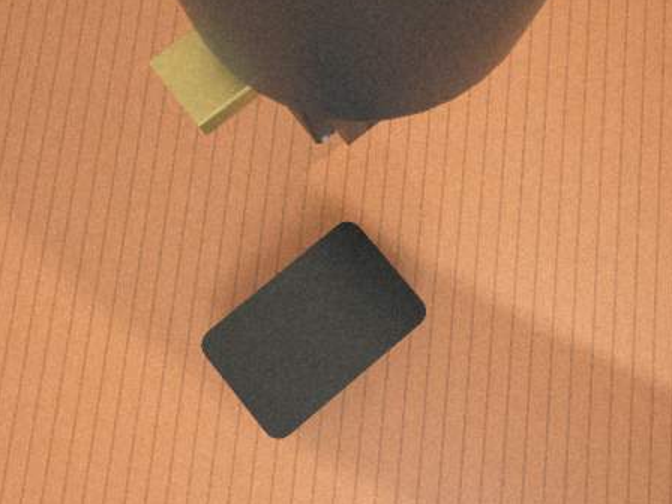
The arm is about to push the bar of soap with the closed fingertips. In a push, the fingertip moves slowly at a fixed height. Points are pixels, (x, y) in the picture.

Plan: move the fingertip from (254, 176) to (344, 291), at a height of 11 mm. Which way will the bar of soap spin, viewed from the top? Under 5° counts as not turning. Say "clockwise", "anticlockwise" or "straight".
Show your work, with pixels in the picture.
In the picture, it goes mostly down.
The center of mass is at (316, 326).
The push's line passes right of the center of mass.
Pushing down, right of the center of mass, turns it clockwise.
Answer: clockwise
